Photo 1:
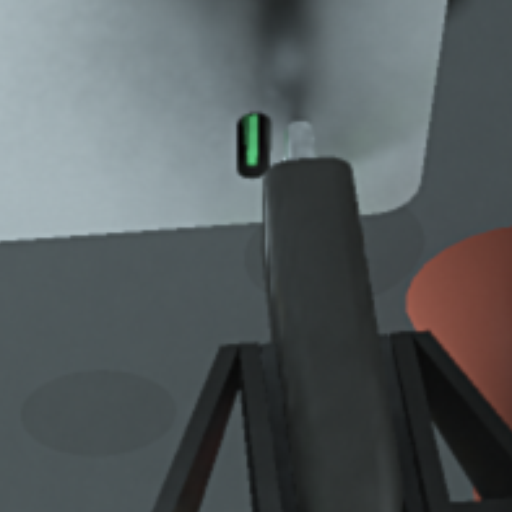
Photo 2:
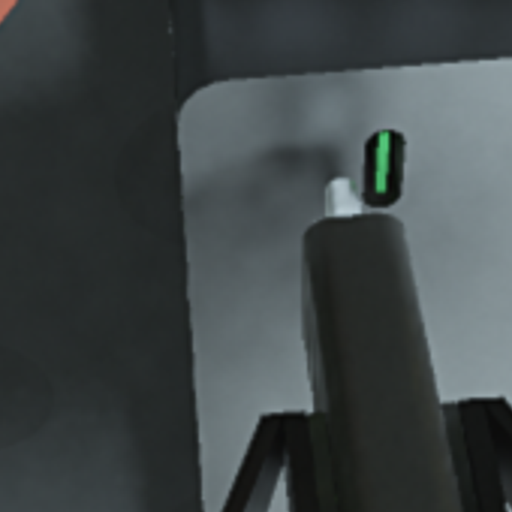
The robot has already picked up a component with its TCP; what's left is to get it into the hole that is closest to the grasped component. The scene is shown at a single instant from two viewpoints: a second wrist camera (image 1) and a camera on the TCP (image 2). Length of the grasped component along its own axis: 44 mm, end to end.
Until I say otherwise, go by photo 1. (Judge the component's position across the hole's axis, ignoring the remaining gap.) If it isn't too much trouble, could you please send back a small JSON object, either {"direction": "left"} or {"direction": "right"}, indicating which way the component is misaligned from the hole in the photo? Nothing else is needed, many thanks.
{"direction": "right"}
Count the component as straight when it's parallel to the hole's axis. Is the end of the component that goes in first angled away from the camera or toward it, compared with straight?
toward
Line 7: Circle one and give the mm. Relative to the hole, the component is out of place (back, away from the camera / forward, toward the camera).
Forward, toward the camera, 1.4 mm
